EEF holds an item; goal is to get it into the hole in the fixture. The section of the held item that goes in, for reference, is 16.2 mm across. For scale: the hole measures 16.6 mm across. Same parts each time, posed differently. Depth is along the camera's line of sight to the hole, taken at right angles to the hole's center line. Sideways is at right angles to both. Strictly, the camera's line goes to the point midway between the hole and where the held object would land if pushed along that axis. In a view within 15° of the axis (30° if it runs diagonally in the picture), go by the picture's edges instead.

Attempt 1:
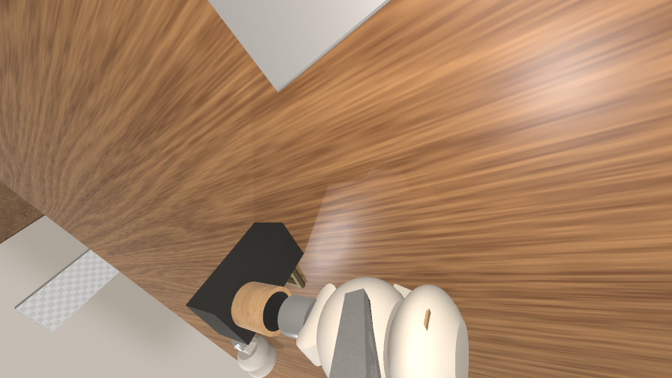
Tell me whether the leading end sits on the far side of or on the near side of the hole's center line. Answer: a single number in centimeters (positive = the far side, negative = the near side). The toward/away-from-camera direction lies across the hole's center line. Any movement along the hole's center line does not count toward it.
0.00
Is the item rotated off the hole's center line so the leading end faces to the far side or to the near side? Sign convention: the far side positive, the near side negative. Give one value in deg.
0
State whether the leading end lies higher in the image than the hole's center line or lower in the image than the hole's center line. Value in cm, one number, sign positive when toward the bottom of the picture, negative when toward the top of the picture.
0.00
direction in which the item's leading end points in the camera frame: [-0.83, 0.06, 0.56]

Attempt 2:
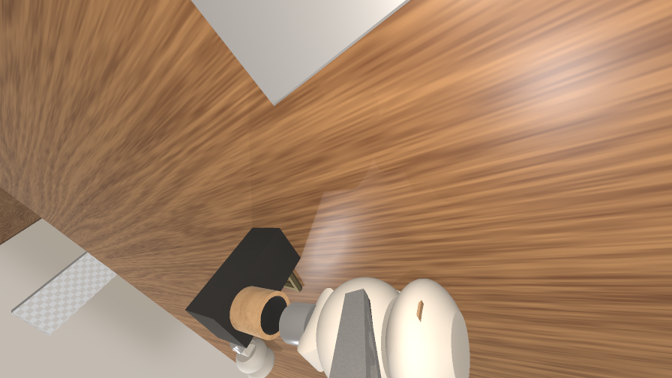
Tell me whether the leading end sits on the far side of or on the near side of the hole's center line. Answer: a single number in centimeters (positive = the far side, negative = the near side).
-0.12
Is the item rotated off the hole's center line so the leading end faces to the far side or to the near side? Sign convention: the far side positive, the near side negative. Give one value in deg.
4
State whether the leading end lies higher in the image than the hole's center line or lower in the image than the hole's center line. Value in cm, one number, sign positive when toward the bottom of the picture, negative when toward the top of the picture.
0.11
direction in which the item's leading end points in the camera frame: [-0.81, 0.16, 0.57]

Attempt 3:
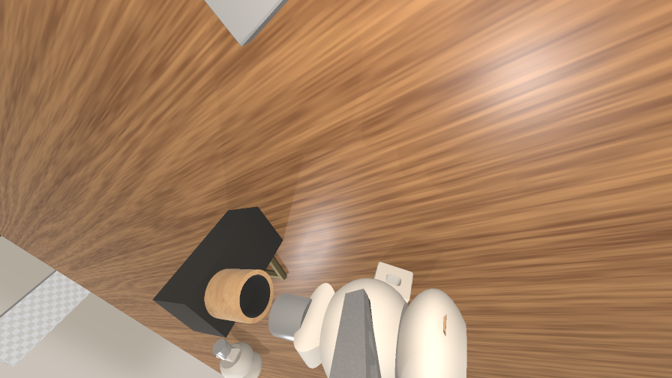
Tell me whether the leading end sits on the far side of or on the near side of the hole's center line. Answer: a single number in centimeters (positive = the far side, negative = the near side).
0.68
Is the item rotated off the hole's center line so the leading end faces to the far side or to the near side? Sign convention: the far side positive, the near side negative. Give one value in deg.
-10
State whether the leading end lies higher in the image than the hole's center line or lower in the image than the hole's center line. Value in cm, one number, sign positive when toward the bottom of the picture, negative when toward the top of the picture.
0.57
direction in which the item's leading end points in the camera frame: [-0.92, -0.03, 0.39]

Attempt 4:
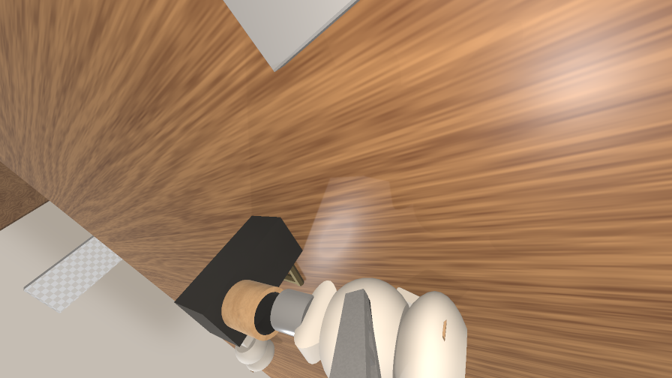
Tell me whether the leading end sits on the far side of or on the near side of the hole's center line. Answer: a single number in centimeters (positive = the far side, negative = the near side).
0.12
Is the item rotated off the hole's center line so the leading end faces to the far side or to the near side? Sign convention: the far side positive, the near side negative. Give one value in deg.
-11
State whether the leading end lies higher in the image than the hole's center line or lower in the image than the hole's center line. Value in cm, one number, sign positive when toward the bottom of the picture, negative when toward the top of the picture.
-0.28
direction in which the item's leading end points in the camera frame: [-0.90, -0.07, 0.42]

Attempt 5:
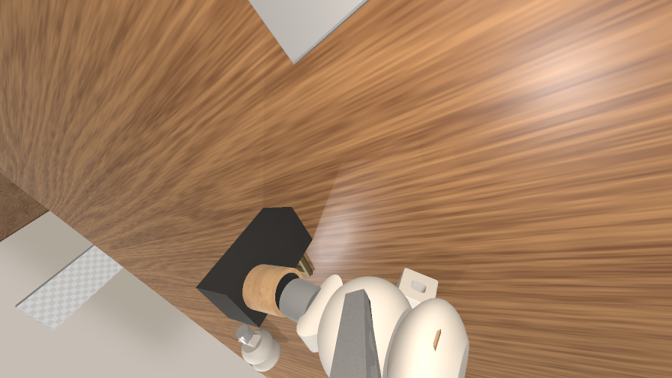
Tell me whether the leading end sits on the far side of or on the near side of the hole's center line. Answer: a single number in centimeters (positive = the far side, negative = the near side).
-0.08
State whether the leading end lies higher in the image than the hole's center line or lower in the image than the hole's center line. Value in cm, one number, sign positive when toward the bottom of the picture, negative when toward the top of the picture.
0.15
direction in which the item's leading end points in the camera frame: [-0.82, -0.13, 0.56]

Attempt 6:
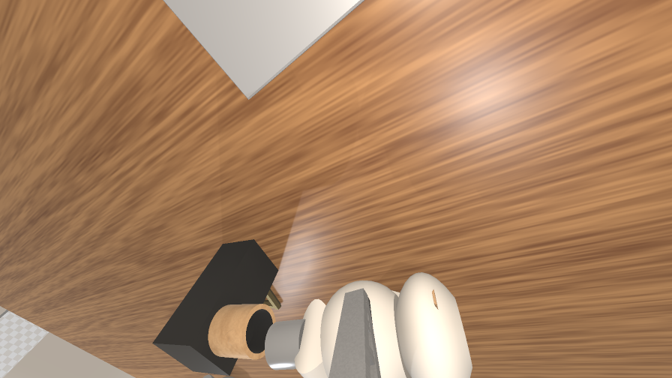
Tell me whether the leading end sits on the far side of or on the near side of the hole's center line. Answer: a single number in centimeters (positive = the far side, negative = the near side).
-0.27
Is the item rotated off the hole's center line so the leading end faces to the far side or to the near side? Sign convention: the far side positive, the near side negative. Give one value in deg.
-7
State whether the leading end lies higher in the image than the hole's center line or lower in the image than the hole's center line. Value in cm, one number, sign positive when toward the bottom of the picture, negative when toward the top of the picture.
0.48
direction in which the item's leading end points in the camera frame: [-0.94, 0.22, 0.27]

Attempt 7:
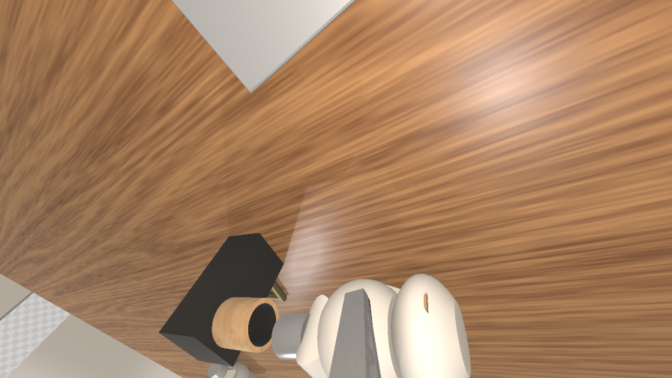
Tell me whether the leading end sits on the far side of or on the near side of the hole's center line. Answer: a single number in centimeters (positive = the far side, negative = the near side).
0.33
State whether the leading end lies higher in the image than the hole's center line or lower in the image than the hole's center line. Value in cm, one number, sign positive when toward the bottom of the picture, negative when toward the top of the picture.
0.35
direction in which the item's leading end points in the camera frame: [-0.88, 0.22, 0.43]

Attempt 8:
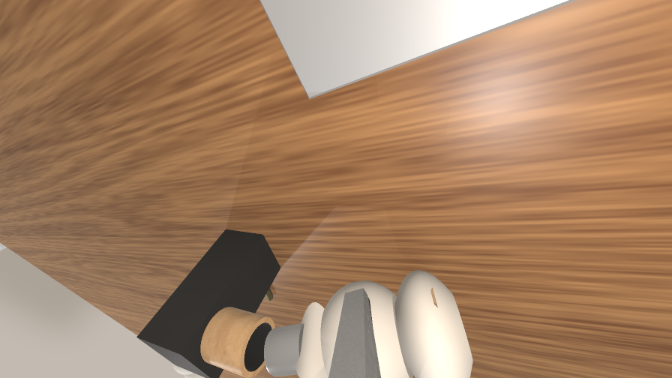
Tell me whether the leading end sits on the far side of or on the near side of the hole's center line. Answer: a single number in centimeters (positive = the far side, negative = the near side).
0.33
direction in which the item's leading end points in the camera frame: [-0.94, 0.26, 0.24]
